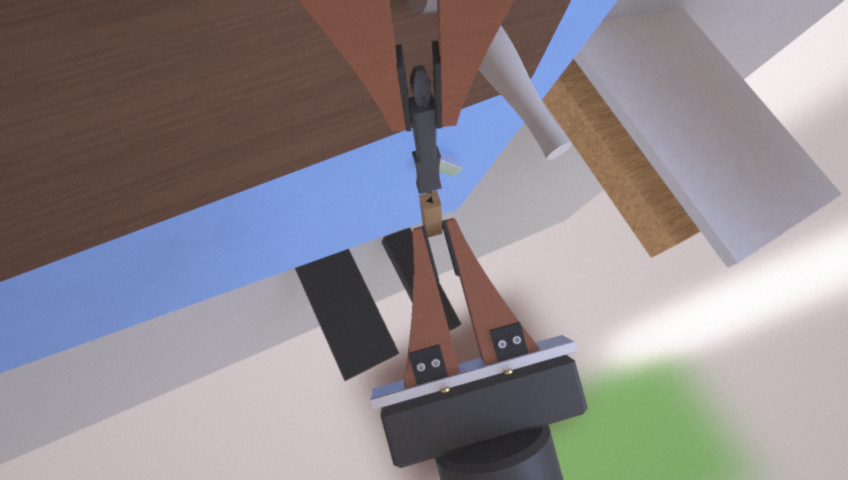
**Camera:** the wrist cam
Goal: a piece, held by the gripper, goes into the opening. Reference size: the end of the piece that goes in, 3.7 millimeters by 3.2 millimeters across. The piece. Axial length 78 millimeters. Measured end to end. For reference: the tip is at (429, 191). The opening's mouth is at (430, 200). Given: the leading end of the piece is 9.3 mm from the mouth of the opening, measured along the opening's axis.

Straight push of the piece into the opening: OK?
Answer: Yes. It's lined up and straight, so slide it straight in.

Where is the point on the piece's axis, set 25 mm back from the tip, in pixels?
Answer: (426, 162)

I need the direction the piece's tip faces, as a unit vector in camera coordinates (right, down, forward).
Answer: [0.05, 0.39, 0.92]

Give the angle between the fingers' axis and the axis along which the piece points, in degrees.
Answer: 0

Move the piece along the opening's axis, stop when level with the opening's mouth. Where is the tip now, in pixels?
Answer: (430, 200)
